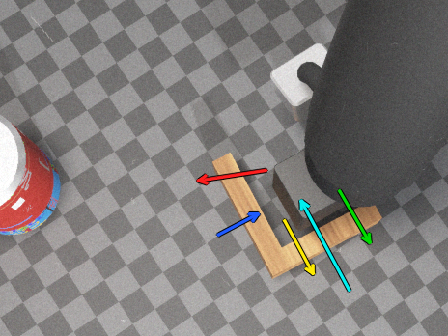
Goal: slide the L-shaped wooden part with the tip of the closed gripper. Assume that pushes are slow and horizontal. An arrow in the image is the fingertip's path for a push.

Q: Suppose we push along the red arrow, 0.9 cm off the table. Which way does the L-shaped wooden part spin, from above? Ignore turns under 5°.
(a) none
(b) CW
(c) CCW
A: c
